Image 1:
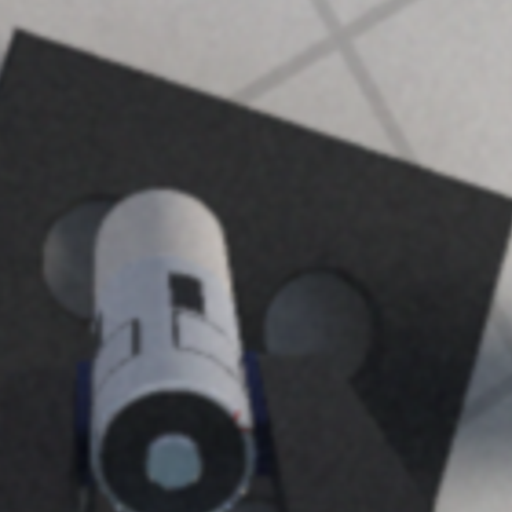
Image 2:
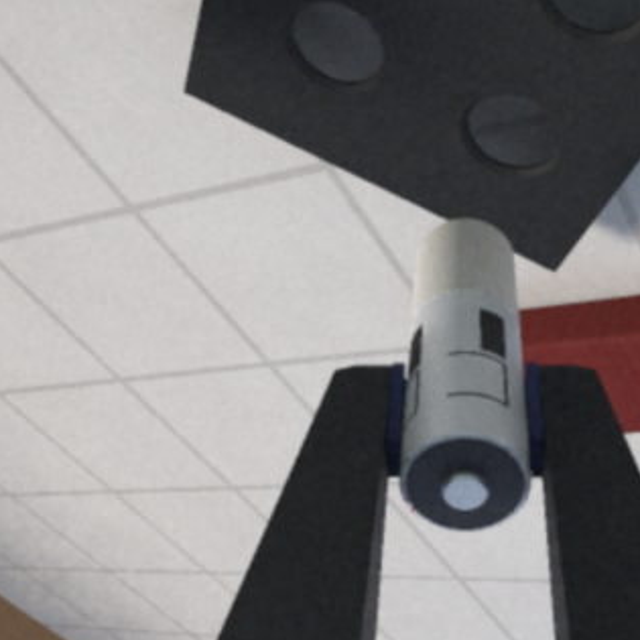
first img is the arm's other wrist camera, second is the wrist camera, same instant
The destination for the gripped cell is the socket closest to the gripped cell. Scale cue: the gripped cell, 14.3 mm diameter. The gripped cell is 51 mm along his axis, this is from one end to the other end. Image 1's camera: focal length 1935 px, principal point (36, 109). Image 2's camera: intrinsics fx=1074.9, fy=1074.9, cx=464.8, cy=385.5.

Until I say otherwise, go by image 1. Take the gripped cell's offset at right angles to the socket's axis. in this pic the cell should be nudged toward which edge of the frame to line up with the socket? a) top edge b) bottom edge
b
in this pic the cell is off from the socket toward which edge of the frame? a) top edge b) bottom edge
a
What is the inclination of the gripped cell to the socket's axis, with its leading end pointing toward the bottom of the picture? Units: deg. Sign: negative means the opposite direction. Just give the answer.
-20
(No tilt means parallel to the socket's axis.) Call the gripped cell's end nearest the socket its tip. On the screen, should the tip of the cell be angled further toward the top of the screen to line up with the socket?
No
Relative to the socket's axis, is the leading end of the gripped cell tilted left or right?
right
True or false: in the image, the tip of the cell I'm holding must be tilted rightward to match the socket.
False
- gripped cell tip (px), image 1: (159, 249)
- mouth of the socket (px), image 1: (102, 260)
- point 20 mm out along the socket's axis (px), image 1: (144, 265)
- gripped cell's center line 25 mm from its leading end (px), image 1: (165, 340)
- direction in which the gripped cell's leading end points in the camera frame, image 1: [0.04, -0.29, 0.96]
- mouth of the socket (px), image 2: (510, 137)
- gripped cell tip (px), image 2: (465, 261)
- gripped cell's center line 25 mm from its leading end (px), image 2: (465, 357)
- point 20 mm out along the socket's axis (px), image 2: (477, 226)
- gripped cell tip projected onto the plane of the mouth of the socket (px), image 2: (508, 146)
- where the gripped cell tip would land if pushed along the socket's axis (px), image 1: (104, 245)
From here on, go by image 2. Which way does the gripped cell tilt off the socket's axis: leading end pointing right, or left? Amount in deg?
left, 10 degrees
